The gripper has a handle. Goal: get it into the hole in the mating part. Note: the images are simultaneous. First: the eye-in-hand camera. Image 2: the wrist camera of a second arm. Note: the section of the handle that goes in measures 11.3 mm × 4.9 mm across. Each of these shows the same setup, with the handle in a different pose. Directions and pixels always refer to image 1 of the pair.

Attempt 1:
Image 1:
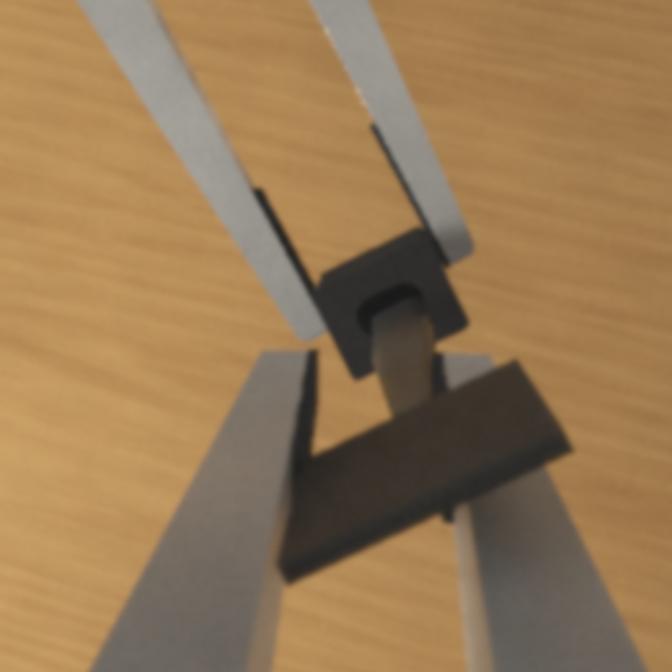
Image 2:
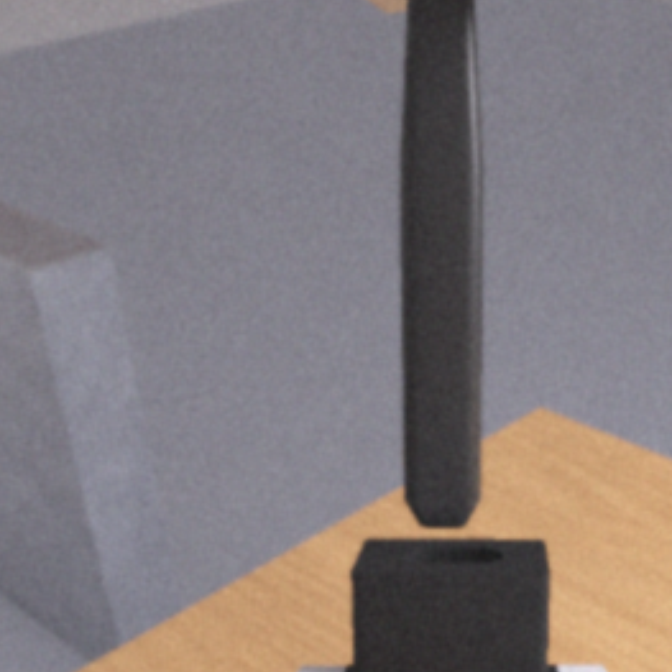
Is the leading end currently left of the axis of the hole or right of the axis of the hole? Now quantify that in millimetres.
right, 1.8 mm
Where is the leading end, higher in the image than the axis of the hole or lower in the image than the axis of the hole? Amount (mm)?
lower, 0.2 mm
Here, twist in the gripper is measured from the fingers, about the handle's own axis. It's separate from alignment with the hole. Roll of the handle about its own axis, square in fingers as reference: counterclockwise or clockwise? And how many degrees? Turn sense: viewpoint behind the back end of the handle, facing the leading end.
counterclockwise, 27°
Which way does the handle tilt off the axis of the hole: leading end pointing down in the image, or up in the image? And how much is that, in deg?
0°
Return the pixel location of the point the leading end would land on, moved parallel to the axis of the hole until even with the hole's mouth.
(399, 311)
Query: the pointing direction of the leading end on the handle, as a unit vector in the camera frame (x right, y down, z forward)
[0.02, -0.11, 0.99]

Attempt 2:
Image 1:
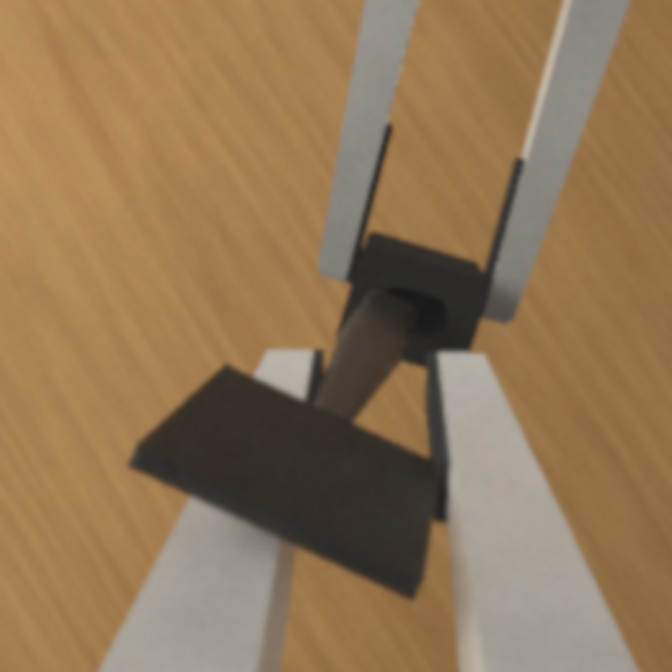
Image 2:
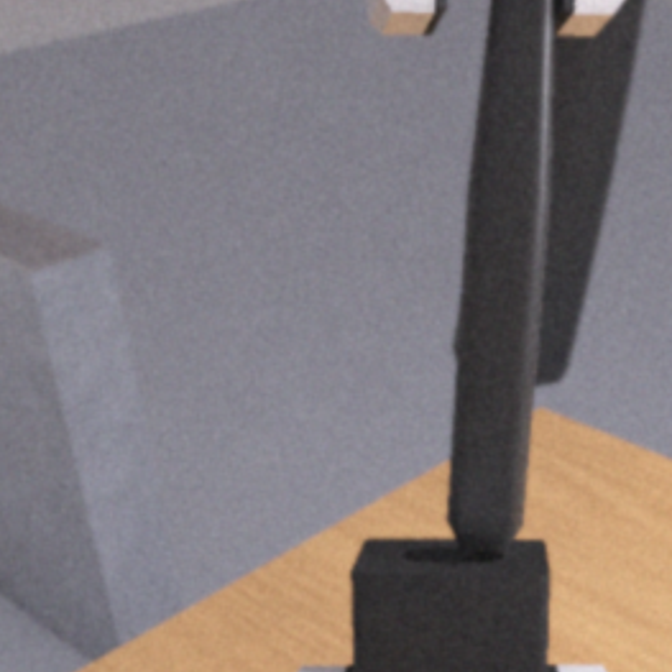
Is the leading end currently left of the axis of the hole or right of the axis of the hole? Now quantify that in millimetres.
left, 4.2 mm
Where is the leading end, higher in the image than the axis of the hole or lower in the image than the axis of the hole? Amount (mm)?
higher, 1.5 mm
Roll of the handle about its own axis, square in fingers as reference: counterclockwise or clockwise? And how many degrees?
clockwise, 23°
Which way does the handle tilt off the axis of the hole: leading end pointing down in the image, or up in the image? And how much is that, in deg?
up, 1°
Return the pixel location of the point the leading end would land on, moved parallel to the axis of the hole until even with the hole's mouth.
(392, 304)
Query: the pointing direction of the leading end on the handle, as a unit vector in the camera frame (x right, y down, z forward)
[0.12, -0.13, 0.98]

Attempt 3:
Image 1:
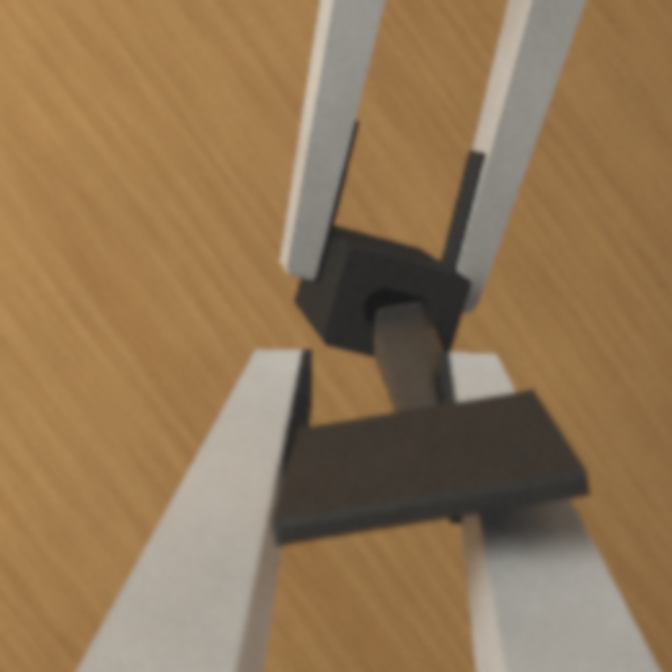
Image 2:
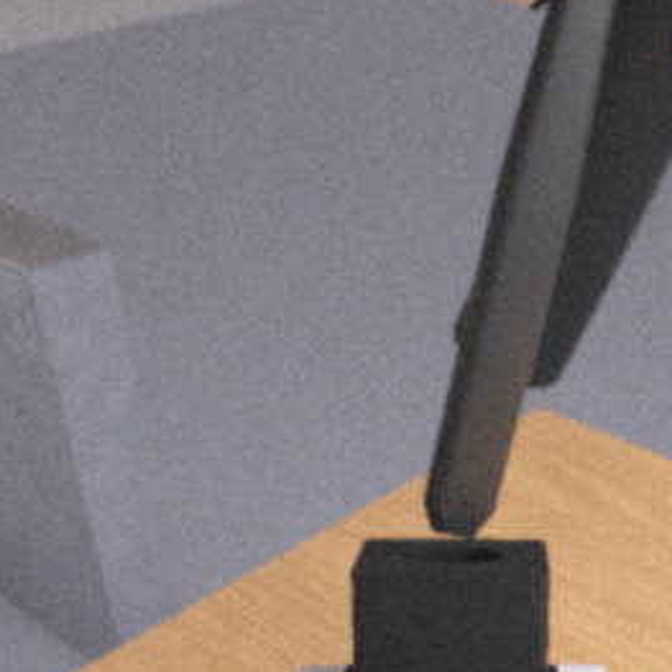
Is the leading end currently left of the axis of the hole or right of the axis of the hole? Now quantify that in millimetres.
right, 0.1 mm
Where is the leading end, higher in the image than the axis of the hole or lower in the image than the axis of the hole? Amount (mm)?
higher, 0.4 mm
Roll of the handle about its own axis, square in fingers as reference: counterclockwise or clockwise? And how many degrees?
counterclockwise, 11°
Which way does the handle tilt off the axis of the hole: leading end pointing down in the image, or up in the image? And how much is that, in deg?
down, 5°
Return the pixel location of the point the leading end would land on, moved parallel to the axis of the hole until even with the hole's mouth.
(398, 310)
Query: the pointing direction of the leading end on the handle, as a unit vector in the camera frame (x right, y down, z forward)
[0.02, -0.11, 0.99]

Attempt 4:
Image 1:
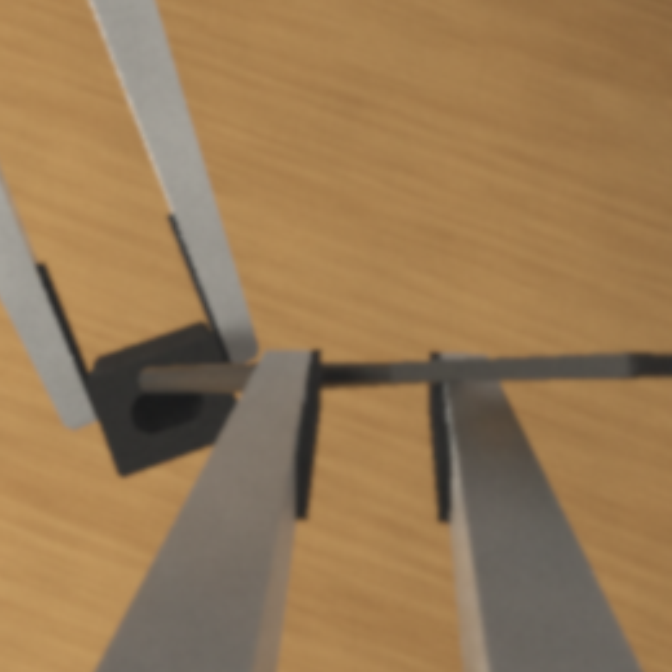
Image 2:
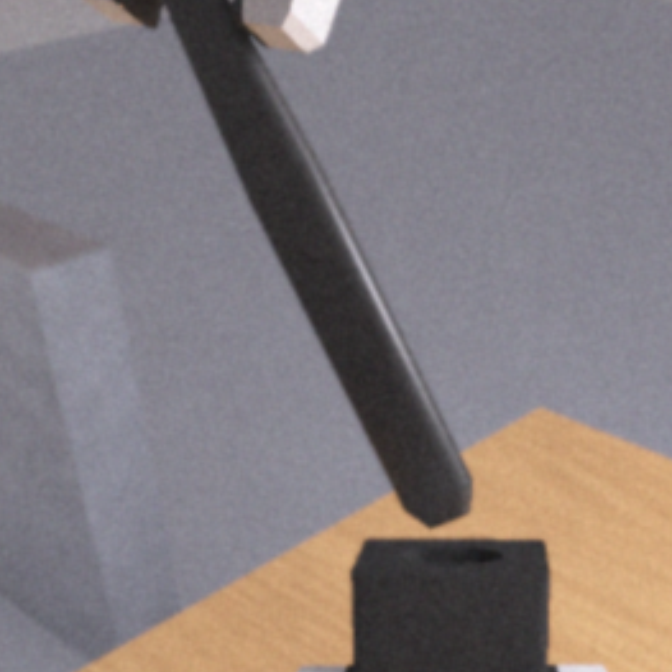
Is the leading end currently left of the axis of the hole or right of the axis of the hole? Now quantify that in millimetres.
left, 2.1 mm
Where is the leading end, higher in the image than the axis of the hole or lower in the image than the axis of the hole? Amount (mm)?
higher, 6.5 mm
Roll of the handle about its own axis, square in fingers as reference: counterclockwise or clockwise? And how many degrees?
counterclockwise, 2°
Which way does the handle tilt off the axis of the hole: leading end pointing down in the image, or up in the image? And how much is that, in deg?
down, 7°
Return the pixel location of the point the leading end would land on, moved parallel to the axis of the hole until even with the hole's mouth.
(156, 375)
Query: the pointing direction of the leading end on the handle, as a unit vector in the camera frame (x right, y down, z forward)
[-0.56, 0.08, 0.82]

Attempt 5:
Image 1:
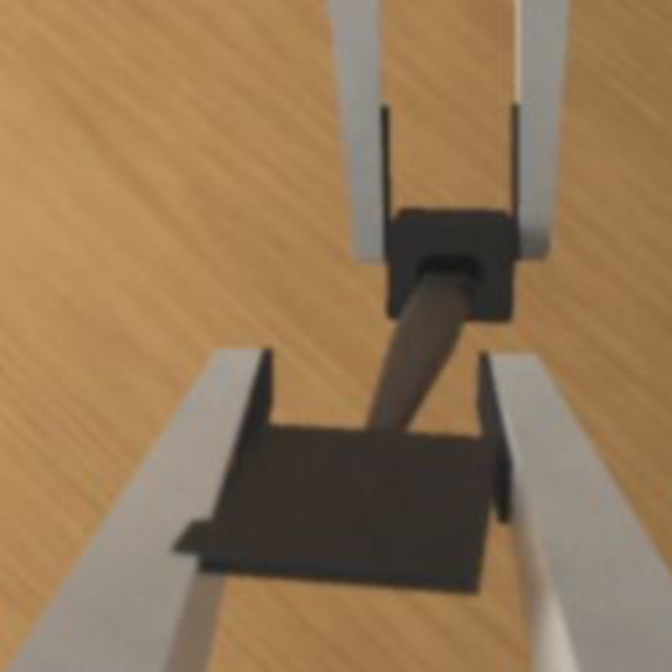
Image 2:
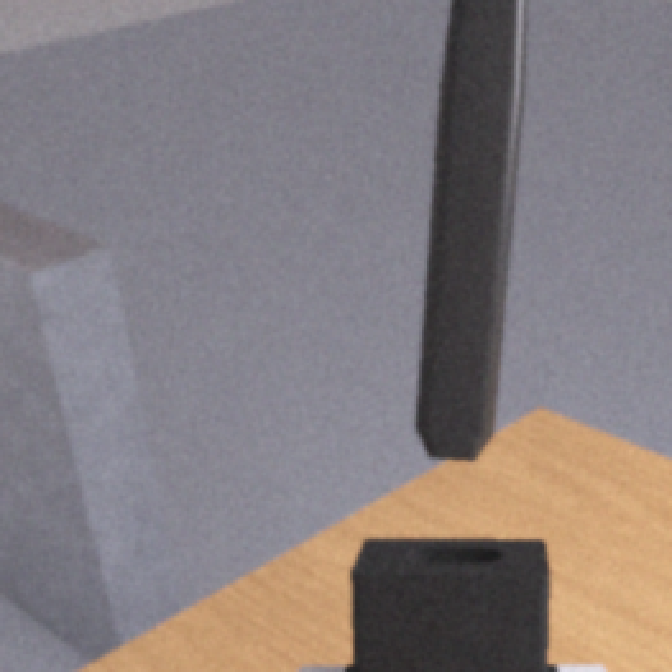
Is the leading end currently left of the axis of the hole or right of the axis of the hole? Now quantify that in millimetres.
0.0 mm
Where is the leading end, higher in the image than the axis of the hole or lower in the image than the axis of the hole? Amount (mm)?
higher, 0.4 mm
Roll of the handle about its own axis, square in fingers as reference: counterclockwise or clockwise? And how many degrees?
0°
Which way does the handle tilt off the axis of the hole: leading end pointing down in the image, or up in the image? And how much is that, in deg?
up, 3°
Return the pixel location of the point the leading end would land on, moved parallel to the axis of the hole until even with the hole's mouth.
(450, 272)
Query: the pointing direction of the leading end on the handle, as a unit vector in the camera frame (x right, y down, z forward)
[0.17, -0.21, 0.96]
